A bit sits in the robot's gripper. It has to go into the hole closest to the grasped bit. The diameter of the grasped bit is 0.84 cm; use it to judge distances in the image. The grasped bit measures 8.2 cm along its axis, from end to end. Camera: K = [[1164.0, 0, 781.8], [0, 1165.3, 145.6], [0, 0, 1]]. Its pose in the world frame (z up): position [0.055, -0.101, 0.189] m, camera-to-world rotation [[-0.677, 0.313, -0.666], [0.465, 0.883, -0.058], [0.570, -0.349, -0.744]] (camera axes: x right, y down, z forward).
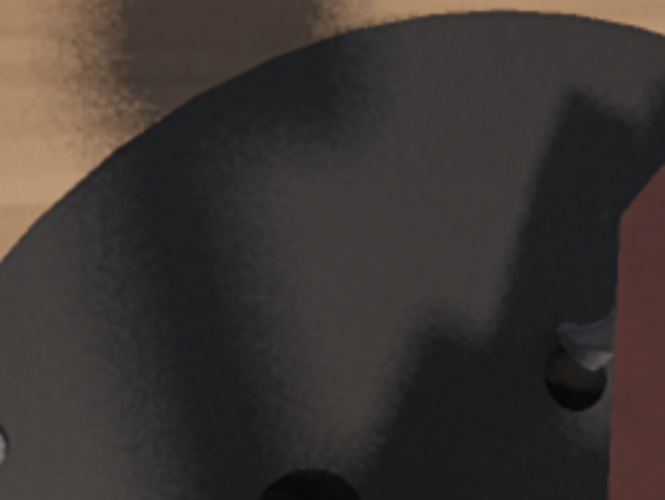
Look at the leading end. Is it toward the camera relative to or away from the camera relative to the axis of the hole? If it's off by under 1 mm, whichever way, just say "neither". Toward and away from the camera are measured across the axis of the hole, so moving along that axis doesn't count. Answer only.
Away
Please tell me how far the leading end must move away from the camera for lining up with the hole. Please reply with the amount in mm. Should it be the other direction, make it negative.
-1.4
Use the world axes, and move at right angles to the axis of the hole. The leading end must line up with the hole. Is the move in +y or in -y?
+y
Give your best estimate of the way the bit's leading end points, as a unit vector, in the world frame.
[0.00, 0.00, -1.00]
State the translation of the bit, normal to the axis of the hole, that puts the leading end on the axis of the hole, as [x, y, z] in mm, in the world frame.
[1.6, 3.6, 0.0]
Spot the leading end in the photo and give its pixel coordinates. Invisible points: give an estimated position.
[578, 346]
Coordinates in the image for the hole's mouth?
[576, 377]
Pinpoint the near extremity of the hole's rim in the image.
[547, 391]
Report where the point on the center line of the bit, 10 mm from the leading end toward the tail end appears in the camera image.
[611, 330]
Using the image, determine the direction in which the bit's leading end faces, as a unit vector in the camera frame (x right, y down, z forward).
[-0.57, 0.35, 0.74]
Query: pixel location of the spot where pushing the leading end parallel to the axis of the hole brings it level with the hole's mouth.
[573, 349]
